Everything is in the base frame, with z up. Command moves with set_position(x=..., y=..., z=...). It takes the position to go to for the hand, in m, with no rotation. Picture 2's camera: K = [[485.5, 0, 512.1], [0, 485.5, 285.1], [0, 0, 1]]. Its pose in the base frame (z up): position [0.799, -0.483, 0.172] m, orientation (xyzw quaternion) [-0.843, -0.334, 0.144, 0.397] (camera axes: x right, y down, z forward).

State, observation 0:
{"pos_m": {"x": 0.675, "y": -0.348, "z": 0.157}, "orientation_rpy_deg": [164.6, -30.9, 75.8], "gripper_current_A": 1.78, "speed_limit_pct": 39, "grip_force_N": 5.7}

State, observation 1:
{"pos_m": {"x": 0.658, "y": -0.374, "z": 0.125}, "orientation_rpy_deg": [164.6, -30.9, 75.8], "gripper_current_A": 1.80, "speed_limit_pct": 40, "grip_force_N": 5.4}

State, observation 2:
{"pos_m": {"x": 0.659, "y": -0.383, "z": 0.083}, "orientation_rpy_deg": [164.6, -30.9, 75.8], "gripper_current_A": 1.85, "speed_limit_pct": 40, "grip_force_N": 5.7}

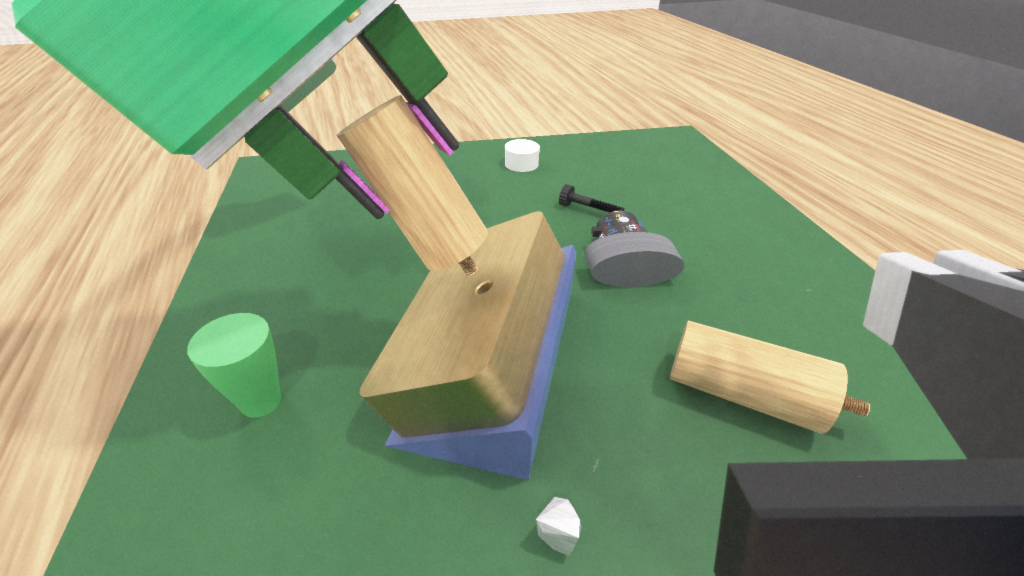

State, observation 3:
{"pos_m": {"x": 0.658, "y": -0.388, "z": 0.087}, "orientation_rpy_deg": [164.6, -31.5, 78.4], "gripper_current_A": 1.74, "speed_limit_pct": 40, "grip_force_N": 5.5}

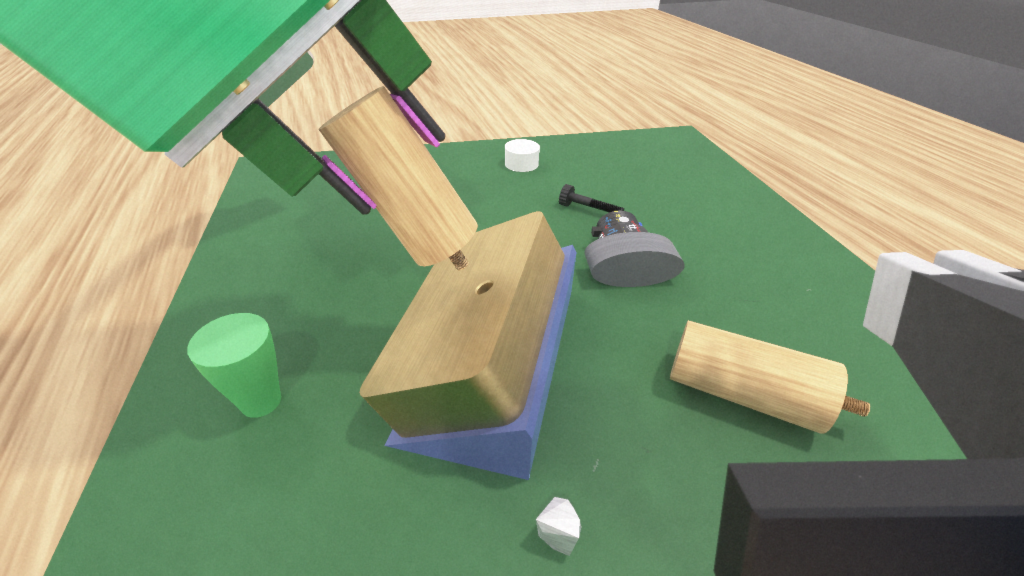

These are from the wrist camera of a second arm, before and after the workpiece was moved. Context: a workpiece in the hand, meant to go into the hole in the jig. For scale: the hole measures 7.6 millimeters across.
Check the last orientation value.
[164.6, -31.5, 78.4]
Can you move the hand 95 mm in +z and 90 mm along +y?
set_position(x=0.658, y=-0.298, z=0.182)
